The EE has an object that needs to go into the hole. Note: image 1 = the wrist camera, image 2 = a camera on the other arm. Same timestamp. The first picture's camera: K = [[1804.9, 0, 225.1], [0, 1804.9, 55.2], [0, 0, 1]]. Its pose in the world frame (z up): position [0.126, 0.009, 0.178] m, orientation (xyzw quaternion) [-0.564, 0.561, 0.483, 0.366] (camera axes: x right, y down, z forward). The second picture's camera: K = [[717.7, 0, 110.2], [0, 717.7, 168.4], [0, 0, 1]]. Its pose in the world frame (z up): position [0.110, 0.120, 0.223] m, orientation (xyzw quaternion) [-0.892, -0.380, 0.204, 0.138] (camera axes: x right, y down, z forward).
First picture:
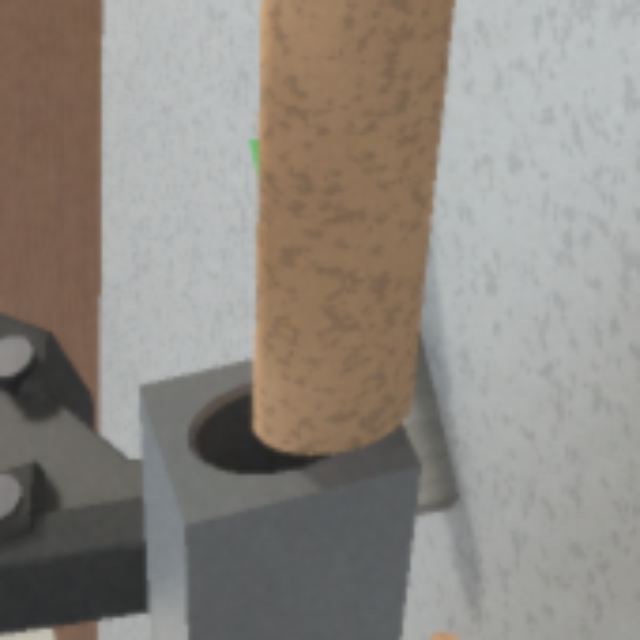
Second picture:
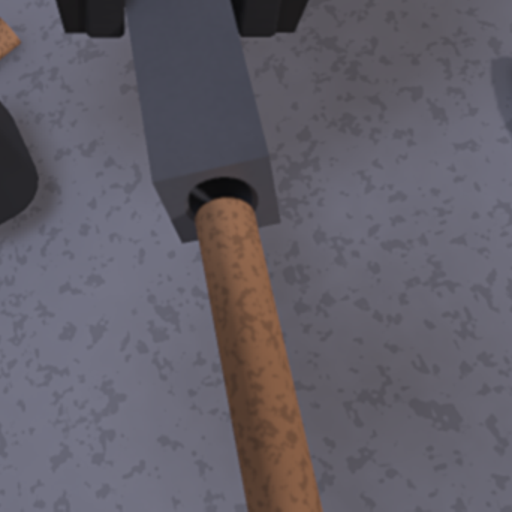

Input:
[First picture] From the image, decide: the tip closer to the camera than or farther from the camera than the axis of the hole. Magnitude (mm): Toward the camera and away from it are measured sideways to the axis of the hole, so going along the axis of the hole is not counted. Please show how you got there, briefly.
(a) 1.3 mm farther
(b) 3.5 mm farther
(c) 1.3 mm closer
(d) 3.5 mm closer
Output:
The first picture: tip at [333, 411], hole at [277, 424]
The second picture: tip at [225, 220], hole at [221, 204]
Let g be the gap along the axis, d the offset away from the first picture's camera, and s the offset to the right in the first picture
s ≈ 4.1 mm
In the first picture it looks 1.1 mm out along the axis: 0.61 g + 0.79 d - 0.02 s = 1.1
In the second picture it looks 2.1 mm out along the axis: 0.9 g + 0.14 d + 0.42 s = 2.1
Solving: g = 0.2 mm, d = 1.3 mm
Answer: a

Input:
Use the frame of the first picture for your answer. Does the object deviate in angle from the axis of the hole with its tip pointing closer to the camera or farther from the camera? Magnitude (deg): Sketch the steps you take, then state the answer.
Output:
Tip at [333, 411]
30 mm back along its center line: [351, 119]
If it were straight, that would be at [351, 119]
The difference has a component of 0.0 px closer to the camera
At about 10.55 px/mm, that's 0.0 / 10.55 = 0.0 mm
Its rear end leans asin(0.0 / 30) = 0° that way
Answer: 0 degrees
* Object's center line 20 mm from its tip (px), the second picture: [258, 380]
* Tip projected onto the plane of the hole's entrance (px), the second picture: [225, 219]
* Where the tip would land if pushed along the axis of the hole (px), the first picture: [332, 412]

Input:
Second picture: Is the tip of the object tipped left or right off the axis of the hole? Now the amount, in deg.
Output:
0 degrees
